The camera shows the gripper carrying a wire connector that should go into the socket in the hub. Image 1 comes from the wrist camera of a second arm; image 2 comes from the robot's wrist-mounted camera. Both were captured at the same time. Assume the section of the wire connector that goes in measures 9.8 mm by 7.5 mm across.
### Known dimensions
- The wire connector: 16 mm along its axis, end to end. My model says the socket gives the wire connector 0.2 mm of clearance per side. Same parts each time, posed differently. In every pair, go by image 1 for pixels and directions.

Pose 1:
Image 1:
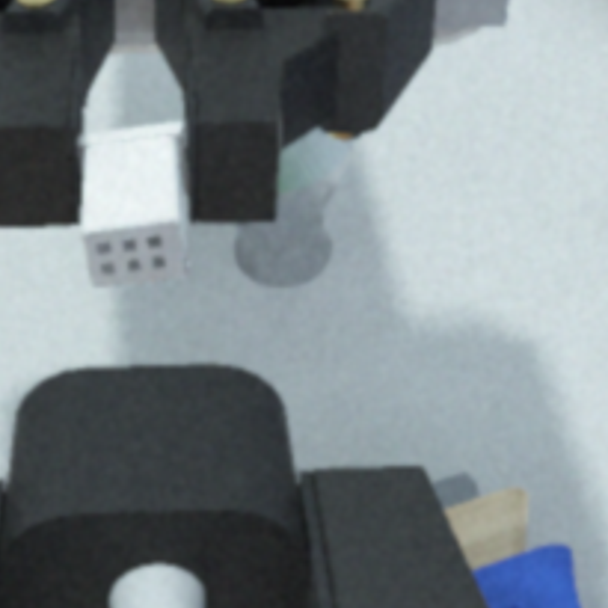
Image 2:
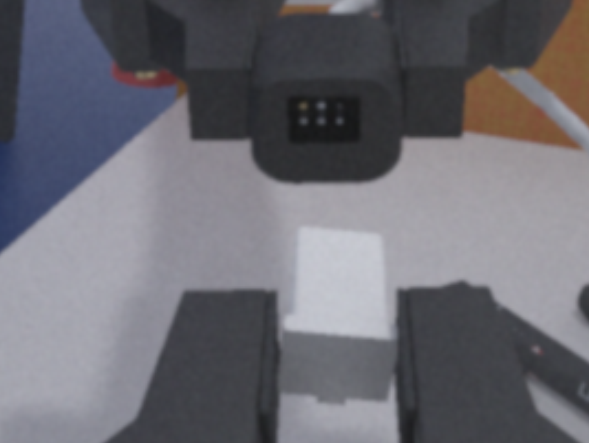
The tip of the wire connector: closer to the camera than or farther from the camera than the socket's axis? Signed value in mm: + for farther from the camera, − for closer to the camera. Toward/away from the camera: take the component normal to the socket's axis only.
1
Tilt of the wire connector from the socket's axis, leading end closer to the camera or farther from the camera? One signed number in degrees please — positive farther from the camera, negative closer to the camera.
3
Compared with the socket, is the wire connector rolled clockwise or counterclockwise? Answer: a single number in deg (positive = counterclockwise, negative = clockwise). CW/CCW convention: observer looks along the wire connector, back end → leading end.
-8
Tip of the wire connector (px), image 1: (134, 254)
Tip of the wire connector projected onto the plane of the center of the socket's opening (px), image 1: (135, 442)

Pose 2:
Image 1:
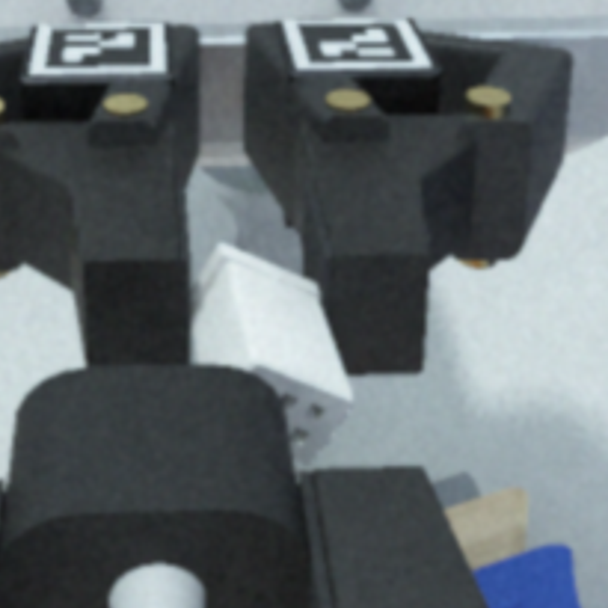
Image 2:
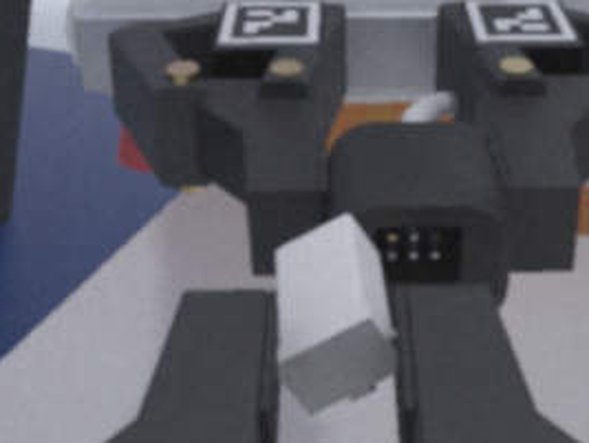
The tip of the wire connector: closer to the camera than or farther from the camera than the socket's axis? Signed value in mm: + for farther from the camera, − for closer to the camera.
0
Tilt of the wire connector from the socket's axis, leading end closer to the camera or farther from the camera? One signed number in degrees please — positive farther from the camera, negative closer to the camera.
-3
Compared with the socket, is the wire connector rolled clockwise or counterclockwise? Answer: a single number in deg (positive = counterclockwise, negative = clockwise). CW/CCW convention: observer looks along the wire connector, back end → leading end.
29
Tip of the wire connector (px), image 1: (283, 415)
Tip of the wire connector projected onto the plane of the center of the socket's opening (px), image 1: (284, 421)

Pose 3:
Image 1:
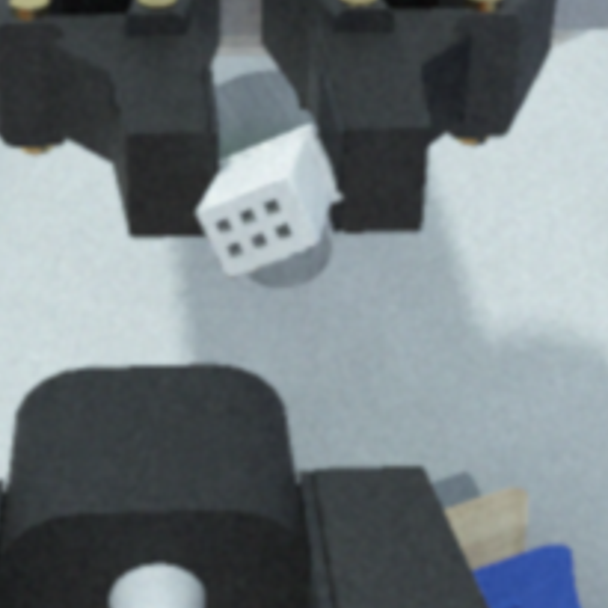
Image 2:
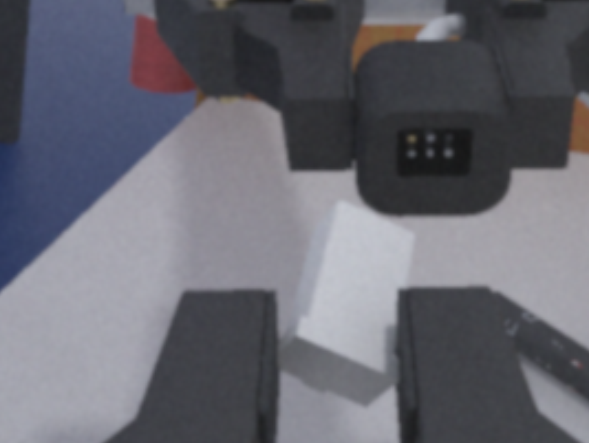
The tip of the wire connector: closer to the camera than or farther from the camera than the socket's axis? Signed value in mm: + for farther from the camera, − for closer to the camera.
-4
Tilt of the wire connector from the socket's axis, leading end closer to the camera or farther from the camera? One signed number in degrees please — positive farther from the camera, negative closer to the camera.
-16
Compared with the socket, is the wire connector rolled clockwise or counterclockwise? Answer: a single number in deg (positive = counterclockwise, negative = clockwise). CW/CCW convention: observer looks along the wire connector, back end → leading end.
-26
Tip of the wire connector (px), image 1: (257, 227)
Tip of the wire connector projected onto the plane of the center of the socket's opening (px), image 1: (280, 380)

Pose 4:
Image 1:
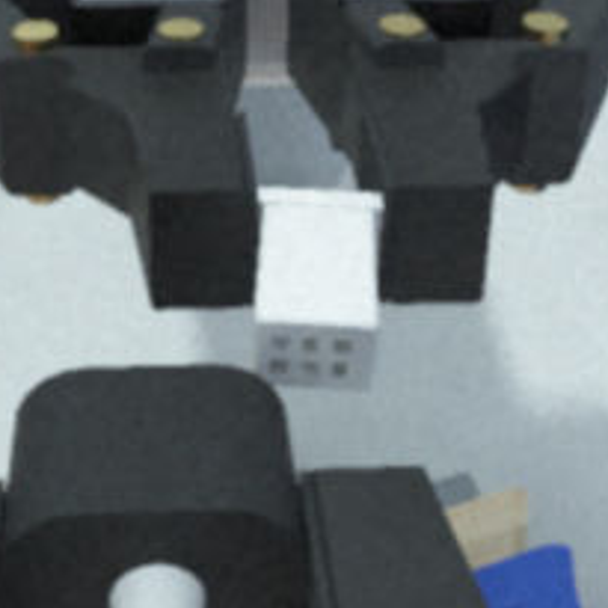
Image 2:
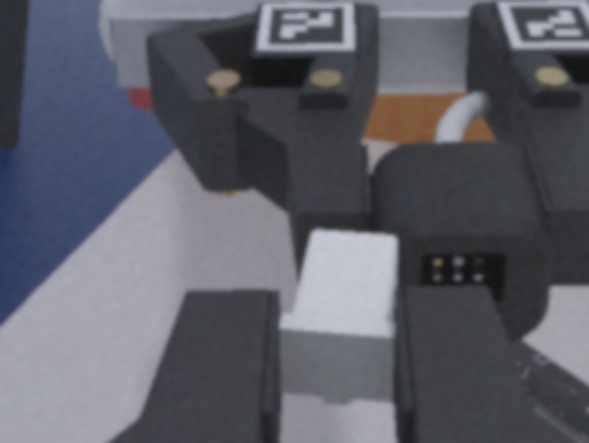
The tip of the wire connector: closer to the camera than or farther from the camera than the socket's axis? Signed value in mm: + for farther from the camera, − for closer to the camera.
-4
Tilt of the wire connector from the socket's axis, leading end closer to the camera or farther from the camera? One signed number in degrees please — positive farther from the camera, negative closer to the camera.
4
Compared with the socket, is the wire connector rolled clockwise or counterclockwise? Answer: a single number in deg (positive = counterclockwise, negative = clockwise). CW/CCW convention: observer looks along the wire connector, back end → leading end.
0
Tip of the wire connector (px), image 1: (315, 356)
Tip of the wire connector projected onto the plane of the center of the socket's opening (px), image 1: (319, 376)
